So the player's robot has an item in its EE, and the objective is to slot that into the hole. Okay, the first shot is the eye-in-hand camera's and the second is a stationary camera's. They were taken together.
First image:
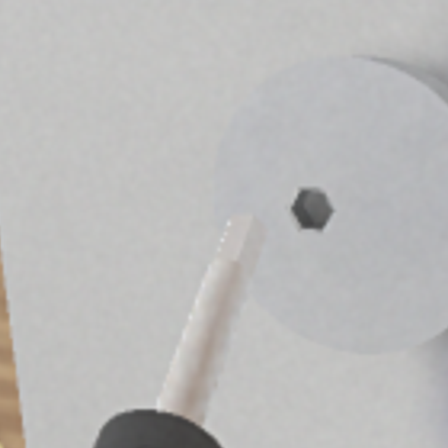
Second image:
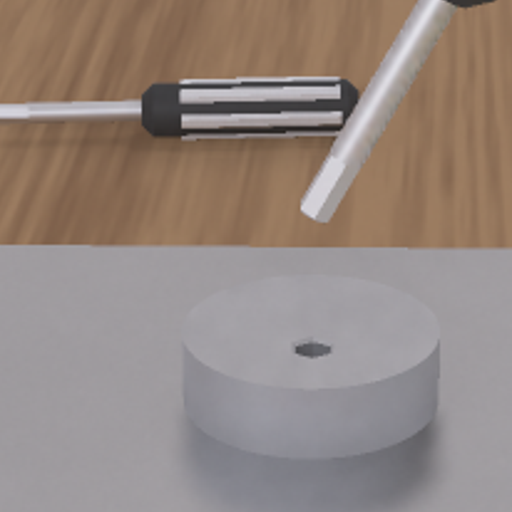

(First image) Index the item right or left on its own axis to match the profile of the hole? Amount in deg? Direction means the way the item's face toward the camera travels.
Right, 1°
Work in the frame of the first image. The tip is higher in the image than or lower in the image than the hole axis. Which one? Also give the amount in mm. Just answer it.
Higher, 0.4 mm
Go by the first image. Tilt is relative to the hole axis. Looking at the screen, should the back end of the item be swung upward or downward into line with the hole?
upward
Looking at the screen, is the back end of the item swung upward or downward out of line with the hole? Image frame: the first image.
downward
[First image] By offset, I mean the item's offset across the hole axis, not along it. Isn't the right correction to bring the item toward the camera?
Yes
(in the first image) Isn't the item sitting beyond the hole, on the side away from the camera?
Yes
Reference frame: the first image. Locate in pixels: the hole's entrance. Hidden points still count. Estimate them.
(310, 210)
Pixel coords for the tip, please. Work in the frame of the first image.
(247, 228)
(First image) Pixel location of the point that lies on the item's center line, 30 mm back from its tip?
(190, 385)
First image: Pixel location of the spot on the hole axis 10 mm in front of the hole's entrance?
(288, 218)
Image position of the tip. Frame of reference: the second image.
(312, 214)
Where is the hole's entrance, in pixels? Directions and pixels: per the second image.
(312, 347)
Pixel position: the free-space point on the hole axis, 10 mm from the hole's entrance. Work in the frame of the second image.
(312, 288)
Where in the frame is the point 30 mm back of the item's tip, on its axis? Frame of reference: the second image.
(413, 44)
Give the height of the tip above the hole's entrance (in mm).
22.7 mm
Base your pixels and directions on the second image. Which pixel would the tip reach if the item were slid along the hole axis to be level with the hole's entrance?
(312, 350)
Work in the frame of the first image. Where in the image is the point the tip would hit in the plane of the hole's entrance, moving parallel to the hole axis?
(302, 210)
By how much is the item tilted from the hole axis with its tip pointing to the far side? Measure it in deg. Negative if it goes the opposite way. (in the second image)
-2
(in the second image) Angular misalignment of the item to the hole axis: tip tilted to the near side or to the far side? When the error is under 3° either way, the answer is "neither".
neither
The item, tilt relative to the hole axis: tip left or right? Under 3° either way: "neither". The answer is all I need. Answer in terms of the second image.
Left
